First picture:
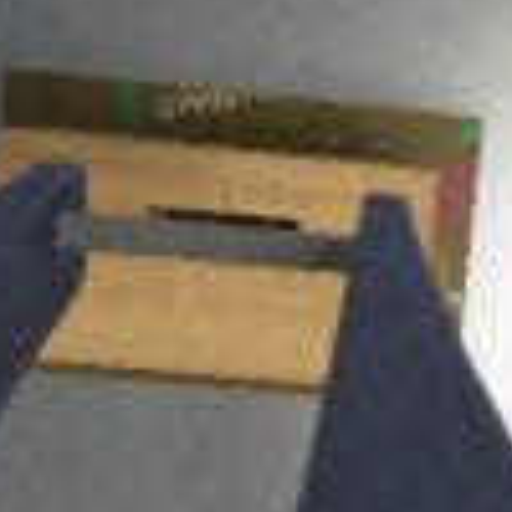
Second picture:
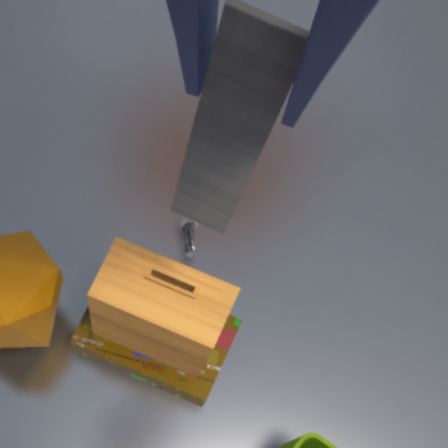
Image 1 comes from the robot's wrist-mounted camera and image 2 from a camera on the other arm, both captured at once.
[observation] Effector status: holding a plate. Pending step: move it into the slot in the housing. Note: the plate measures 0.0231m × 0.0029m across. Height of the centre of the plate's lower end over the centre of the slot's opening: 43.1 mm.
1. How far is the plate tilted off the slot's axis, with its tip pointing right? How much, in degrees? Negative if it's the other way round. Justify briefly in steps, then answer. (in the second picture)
Tip at (198, 219)
50 mm back along its center line: (246, 85)
If it were straight, that would be at (231, 91)
The difference has a component of 12.8 px right
At about 3.6 px/mm, that's 12.8 / 3.6 = 3.6 mm
Its tail end leans asin(3.6 / 50) = 4° that way, so its tip points left
=> -4
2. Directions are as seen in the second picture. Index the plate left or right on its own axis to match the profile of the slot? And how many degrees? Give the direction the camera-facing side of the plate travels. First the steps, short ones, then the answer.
Across its tip, its midline runs from (171, 207) to (224, 231)
Matched to the slot, that would run from (171, 207) to (224, 232)
So it's rolled about 0°
=> 0 deg
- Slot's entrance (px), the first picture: (222, 223)
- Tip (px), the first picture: (227, 236)
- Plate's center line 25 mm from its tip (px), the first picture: (222, 238)
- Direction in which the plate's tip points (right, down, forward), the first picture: [-0.14, 0.02, 0.99]
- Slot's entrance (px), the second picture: (172, 280)
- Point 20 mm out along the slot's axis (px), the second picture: (177, 255)
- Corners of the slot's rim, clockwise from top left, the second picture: (152, 268), (195, 286), (192, 292), (149, 274)
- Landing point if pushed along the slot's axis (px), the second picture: (182, 281)
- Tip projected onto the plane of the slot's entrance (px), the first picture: (253, 215)
